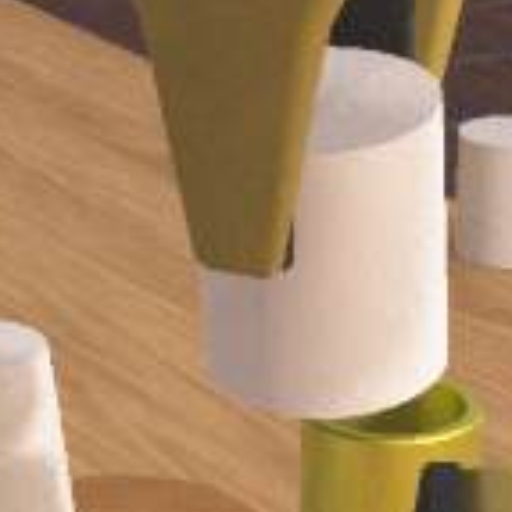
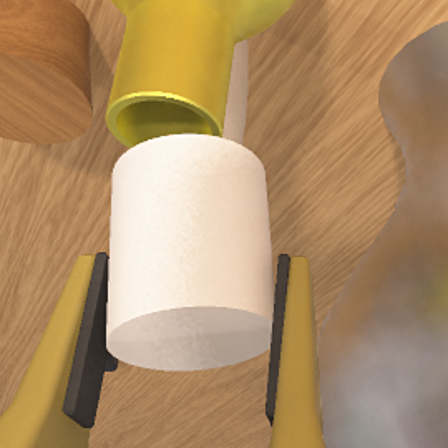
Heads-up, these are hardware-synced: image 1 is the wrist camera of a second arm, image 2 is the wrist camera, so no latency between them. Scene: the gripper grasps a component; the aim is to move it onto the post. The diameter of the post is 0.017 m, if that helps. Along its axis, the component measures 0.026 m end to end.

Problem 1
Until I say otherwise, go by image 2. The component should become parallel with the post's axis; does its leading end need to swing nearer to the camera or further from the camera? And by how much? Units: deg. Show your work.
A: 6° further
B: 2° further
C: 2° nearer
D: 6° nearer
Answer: If it were straight, the component would be seen about 58° from end-on
It's seen about 56° from end-on
Its tail end leans 58 - 56 = 2° nearer to the camera, so its leading end points further from the camera
So: C

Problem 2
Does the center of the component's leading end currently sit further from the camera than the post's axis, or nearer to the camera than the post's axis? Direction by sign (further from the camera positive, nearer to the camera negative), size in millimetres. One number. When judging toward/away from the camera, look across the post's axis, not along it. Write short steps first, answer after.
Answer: Image 2: leading end at [190, 177], post at [164, 130]
Image 1: leading end at [327, 357], post at [391, 404]
Let g be the gap along the axis, d the offset away from image 2's camera, and s the offset to the right in image 2
s ≈ 4.8 mm
In image 2 it looks 6.2 mm out along the axis: 0.82 g + 0.57 d - 0.01 s = 6.2
In image 1 it looks -6.1 mm across the axis (right is positive): -0.75 d - 0.66 s = -6.1
Solving: g = 4.9 mm, d = 3.9 mm
So: 3.9
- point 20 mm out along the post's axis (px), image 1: [397, 202]
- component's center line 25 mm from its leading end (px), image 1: [315, 113]
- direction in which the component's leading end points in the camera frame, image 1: [0.08, 0.87, 0.49]
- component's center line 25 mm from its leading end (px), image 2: [194, 331]
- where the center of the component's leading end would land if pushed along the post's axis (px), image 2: [194, 150]
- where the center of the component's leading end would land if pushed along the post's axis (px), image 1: [326, 407]

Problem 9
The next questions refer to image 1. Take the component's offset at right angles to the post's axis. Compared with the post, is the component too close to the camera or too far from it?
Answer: Too close

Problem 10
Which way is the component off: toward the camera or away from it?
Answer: Toward the camera, 1.0 mm.
